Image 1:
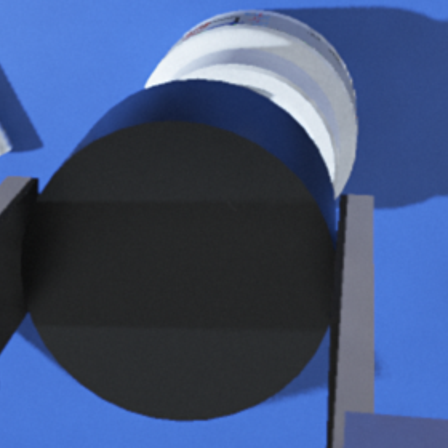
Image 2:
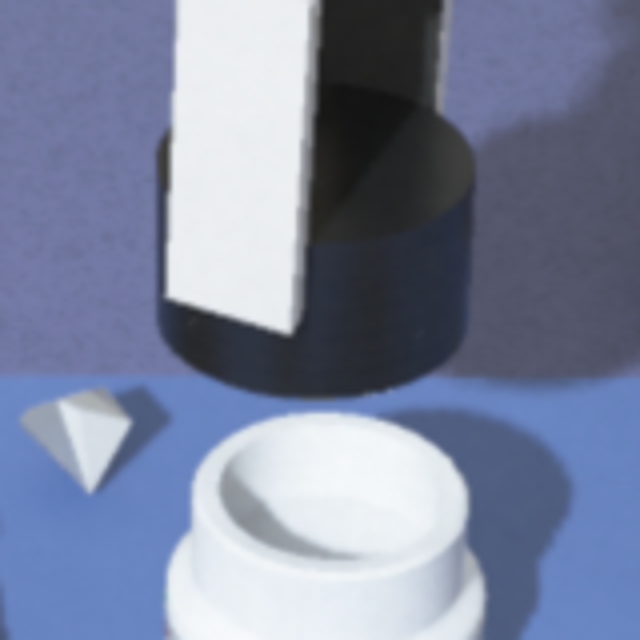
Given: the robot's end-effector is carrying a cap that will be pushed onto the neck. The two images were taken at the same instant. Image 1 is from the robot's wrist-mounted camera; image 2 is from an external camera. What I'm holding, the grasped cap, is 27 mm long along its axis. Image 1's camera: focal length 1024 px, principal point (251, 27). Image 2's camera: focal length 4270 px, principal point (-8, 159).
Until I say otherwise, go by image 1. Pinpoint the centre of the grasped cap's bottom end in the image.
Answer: (200, 209)
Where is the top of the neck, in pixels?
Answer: (234, 165)
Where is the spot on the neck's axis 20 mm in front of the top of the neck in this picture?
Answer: (221, 202)
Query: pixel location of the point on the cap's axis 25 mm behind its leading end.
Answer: (178, 270)
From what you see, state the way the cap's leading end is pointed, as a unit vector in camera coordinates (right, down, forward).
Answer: [0.08, -0.18, 0.98]
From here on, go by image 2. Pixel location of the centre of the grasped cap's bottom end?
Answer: (311, 315)
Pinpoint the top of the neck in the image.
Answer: (330, 491)
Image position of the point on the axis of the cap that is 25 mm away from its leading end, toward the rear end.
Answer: (314, 169)
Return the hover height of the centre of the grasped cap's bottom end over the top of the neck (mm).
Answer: 32.6 mm
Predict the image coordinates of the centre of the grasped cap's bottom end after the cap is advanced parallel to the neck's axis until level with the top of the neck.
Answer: (303, 491)
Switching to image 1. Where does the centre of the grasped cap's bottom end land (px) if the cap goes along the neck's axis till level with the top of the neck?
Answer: (224, 147)
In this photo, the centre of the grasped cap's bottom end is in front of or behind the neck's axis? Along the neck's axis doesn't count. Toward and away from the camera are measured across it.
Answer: In front
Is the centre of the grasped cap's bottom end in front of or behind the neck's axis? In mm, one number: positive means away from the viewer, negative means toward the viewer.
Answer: -2.8
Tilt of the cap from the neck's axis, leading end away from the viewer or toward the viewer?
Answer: Away
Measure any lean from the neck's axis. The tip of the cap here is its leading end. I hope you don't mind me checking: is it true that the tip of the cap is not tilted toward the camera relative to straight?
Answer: Yes
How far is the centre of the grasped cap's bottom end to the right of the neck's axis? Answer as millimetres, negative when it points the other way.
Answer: -3.1
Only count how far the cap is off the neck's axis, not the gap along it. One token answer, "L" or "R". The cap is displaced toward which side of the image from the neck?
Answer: L
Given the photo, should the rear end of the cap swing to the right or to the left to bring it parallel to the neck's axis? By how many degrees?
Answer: Left, 0.8°
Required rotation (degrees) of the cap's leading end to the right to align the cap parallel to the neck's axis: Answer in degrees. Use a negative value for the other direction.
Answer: 0.8
